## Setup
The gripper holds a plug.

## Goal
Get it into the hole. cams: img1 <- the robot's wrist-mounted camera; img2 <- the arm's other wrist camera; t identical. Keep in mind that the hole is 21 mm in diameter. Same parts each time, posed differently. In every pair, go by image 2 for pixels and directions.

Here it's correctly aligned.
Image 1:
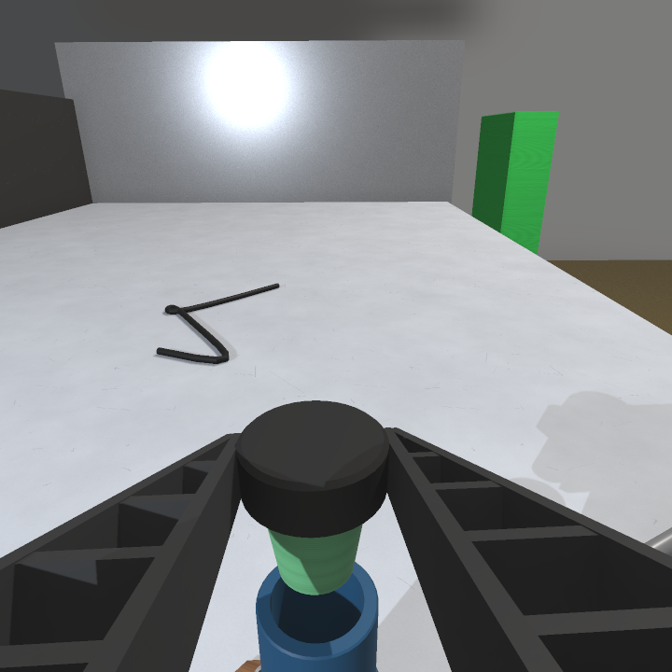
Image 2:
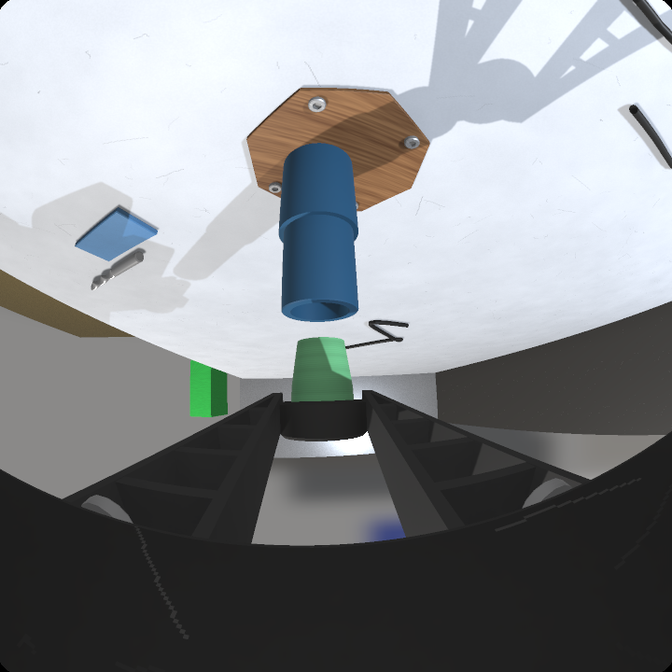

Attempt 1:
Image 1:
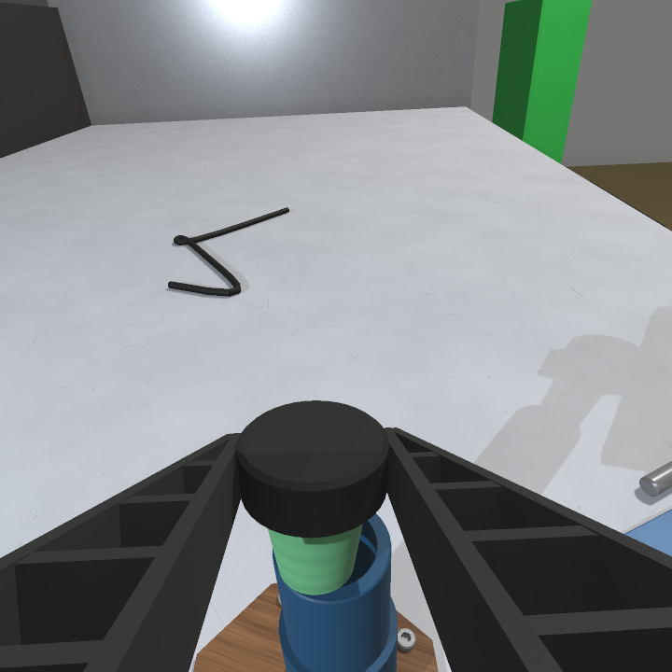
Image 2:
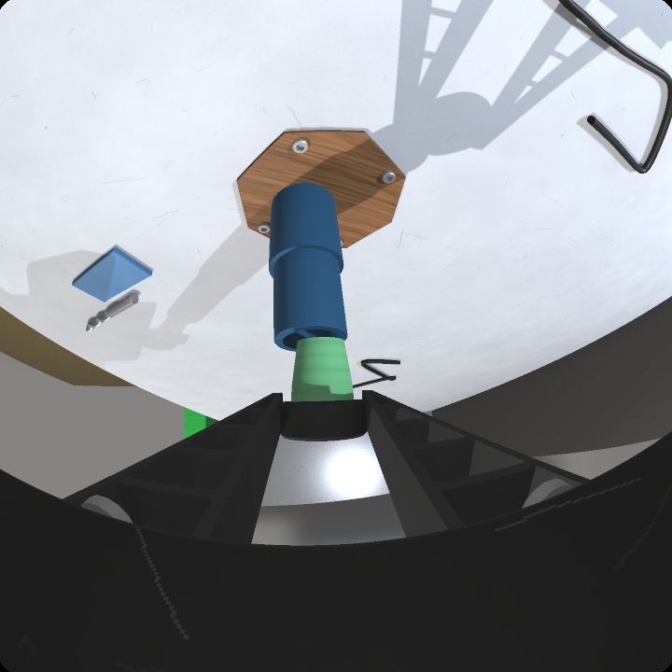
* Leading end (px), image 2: (320, 341)
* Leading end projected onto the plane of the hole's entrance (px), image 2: (320, 333)

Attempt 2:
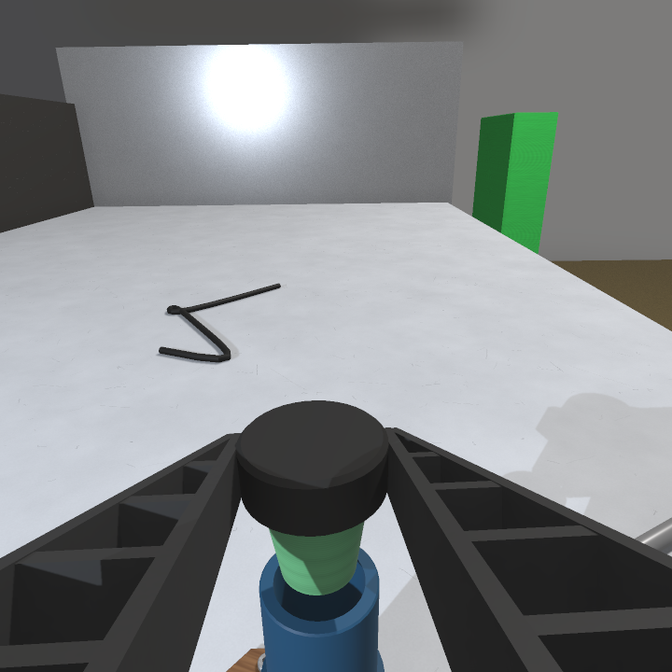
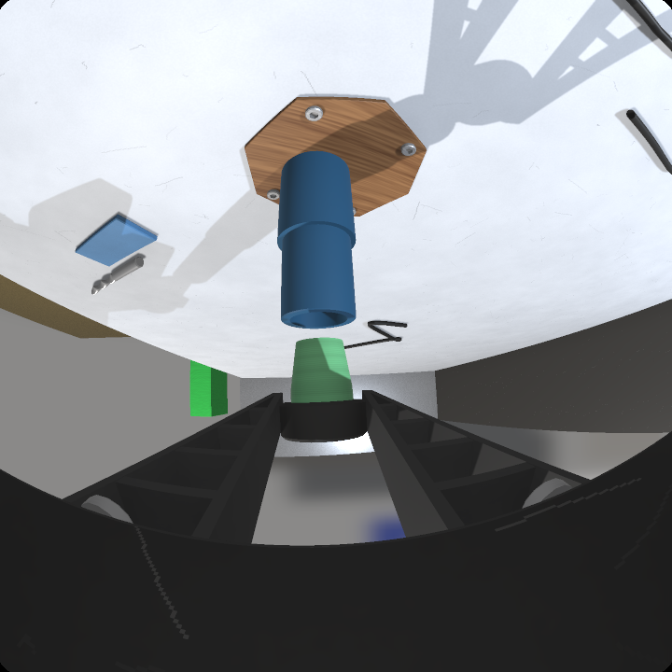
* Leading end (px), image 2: (319, 342)
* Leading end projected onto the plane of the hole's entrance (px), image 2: (318, 317)

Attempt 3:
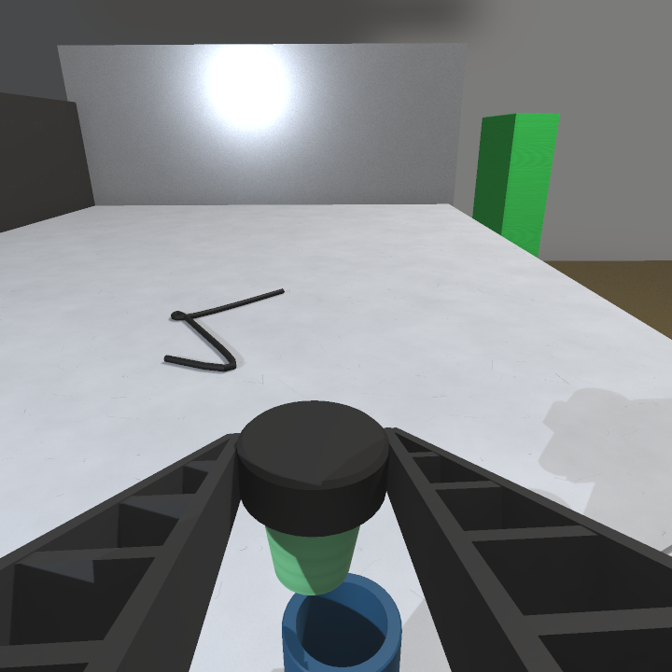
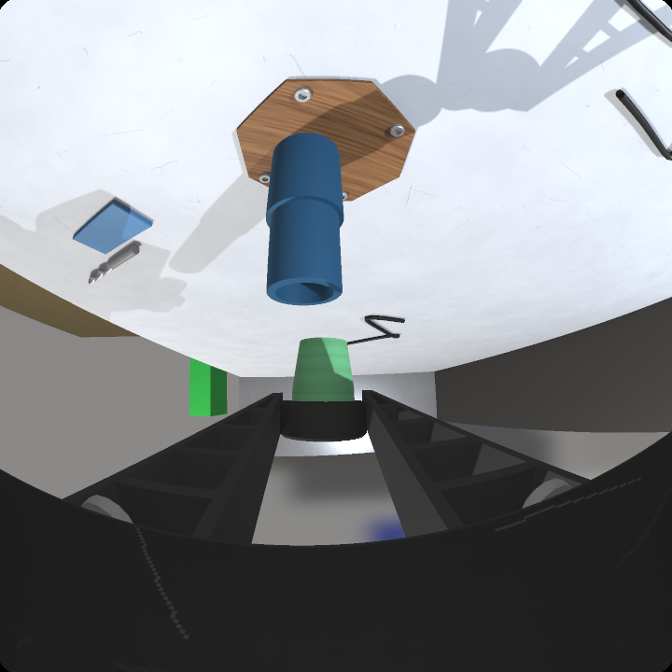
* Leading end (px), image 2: (323, 342)
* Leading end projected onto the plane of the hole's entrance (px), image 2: (322, 293)

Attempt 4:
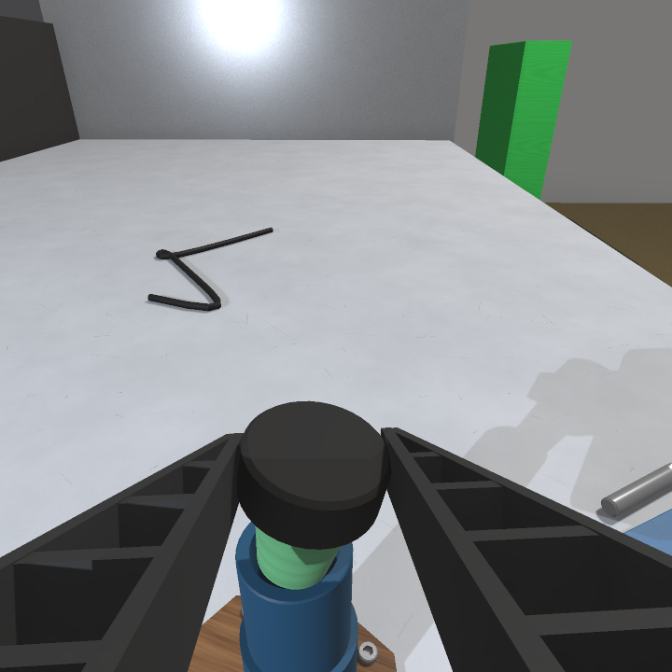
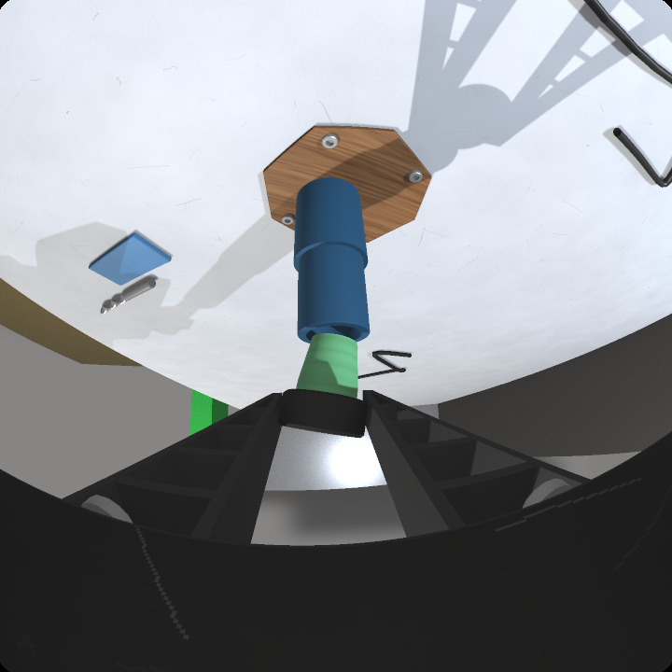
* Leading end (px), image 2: (334, 341)
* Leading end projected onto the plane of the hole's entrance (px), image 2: (334, 330)
